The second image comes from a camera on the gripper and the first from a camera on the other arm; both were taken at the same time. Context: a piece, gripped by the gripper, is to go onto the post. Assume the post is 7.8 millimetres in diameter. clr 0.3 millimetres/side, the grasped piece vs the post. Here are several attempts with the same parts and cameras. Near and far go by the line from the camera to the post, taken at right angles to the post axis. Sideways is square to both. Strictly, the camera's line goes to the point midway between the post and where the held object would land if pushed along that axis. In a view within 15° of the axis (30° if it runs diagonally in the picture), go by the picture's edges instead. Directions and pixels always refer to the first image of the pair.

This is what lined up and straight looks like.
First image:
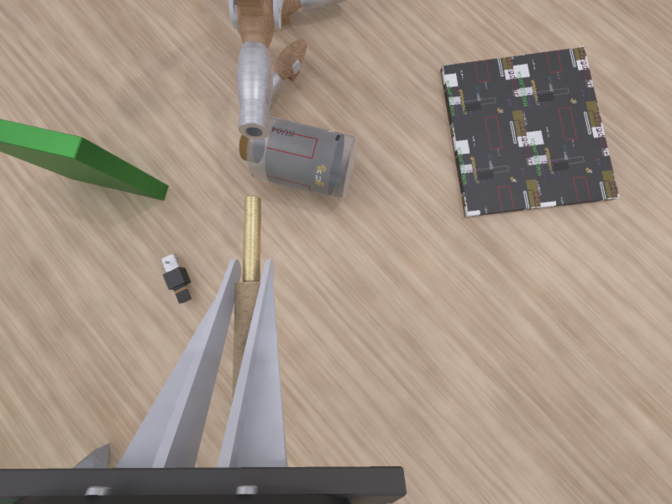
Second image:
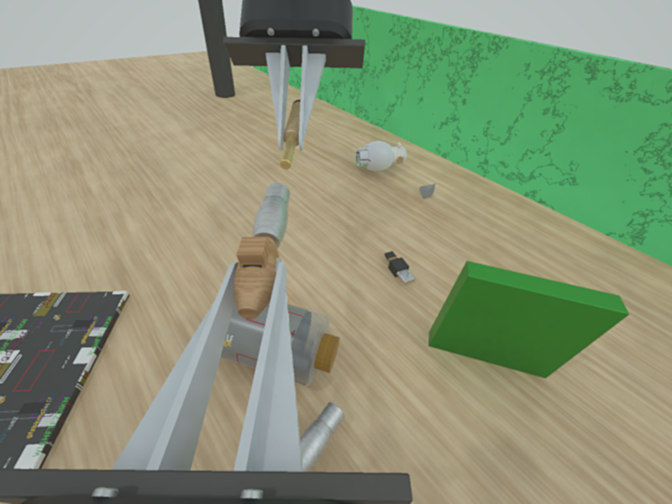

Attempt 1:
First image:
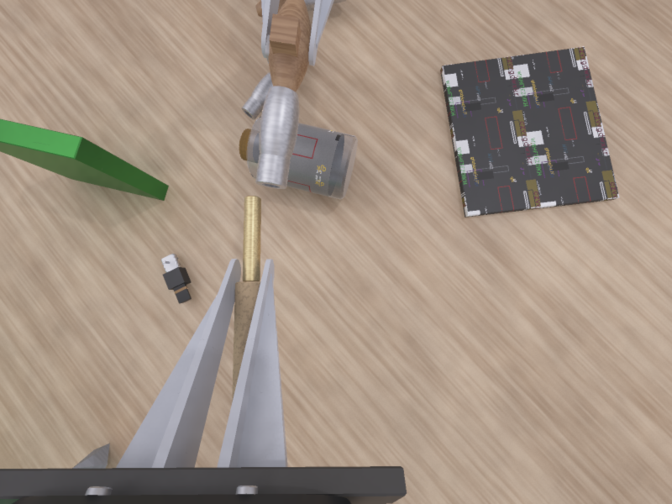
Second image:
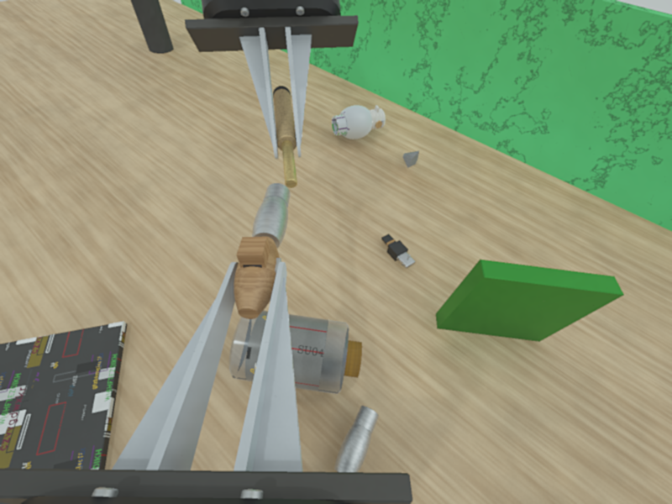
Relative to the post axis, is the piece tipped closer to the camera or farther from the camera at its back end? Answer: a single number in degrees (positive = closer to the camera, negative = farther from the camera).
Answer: +12
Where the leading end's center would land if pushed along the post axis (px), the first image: (270, 197)
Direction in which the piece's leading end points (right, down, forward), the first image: [-0.15, 0.99, 0.04]

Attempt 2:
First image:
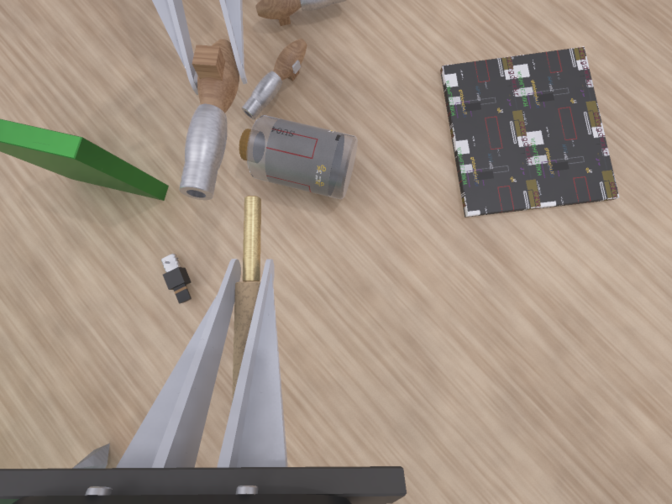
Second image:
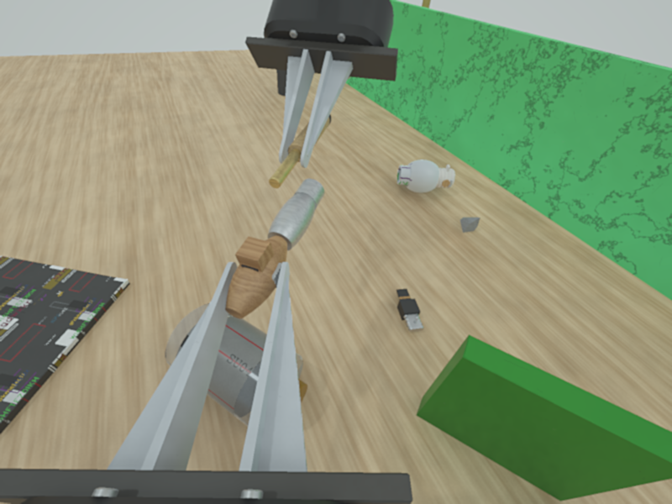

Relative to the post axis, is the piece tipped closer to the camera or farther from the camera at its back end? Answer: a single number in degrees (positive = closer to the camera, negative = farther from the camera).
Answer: -4
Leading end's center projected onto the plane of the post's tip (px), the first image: (196, 197)
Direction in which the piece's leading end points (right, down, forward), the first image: [-0.07, 0.97, -0.24]

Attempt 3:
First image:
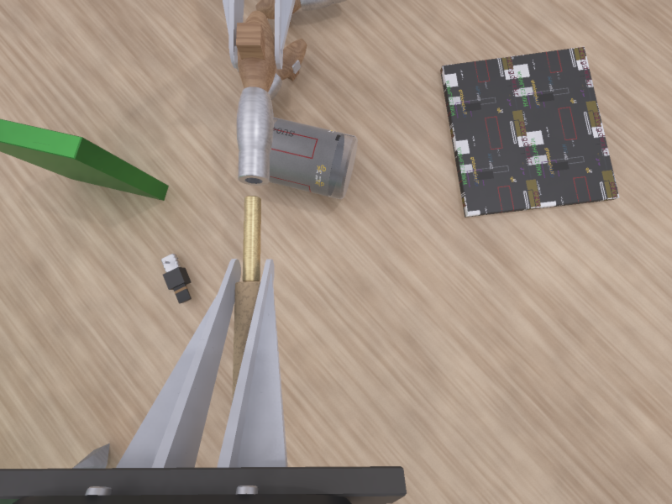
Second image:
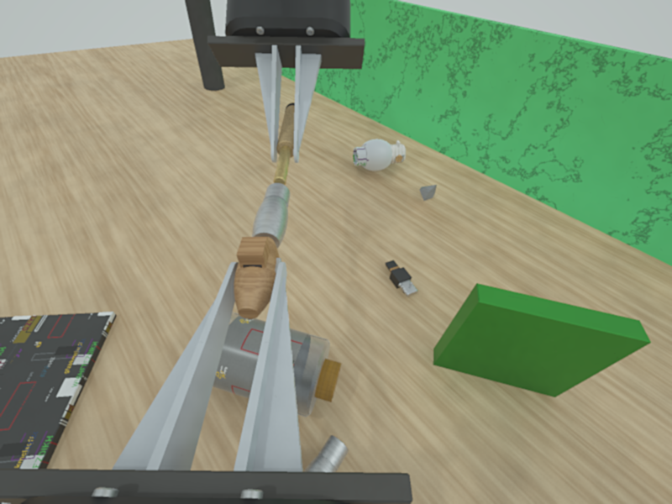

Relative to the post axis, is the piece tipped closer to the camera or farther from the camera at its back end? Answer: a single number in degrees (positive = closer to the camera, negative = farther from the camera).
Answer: +2

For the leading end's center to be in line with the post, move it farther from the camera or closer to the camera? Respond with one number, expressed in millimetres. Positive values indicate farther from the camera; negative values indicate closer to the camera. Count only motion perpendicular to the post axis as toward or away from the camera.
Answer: -1
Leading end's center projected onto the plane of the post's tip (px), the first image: (253, 198)
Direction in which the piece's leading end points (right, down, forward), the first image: [0.00, 0.99, -0.11]

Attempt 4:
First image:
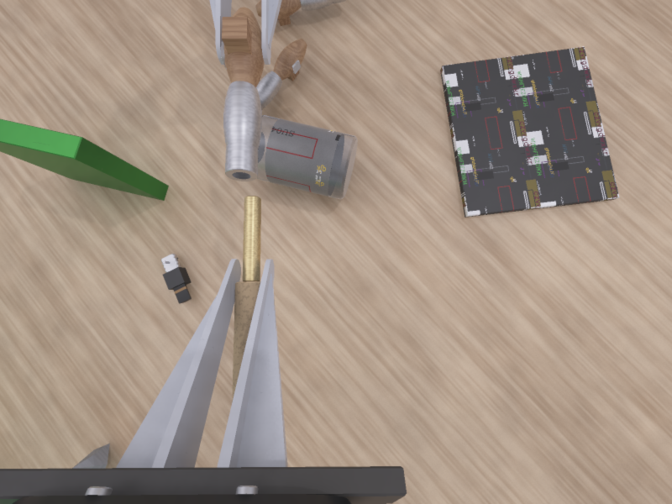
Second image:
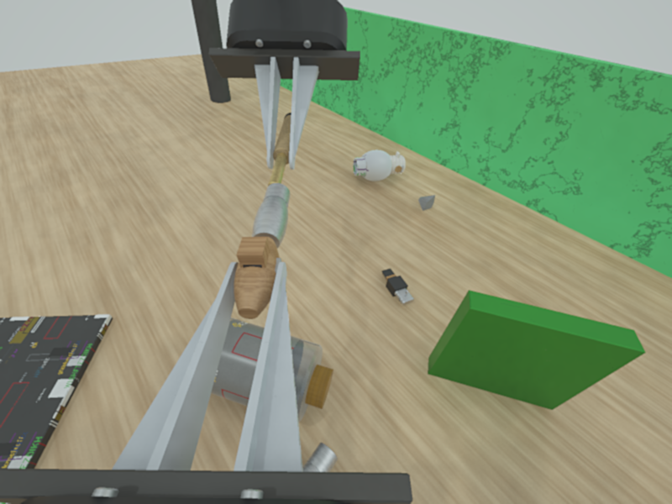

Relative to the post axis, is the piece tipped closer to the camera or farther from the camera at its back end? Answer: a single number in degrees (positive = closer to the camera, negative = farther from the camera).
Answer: 0

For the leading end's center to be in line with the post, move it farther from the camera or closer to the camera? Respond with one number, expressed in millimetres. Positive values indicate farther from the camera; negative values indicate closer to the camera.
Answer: +1
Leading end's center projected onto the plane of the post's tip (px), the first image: (241, 196)
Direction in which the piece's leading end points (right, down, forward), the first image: [0.02, 0.99, -0.14]
